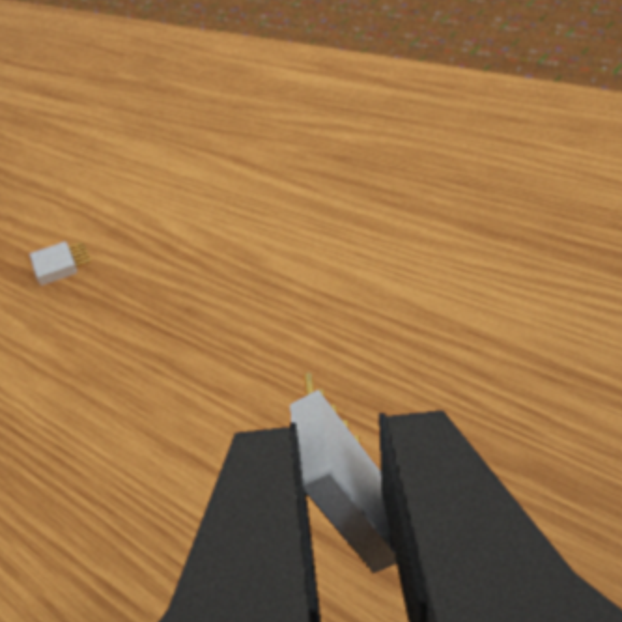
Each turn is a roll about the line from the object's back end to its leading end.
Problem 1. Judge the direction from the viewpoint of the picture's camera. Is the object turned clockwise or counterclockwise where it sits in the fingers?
Counterclockwise
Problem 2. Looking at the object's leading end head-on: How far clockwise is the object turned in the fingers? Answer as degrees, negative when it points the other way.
25
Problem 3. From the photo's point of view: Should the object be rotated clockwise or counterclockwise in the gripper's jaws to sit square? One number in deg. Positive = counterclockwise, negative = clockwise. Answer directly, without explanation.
-25
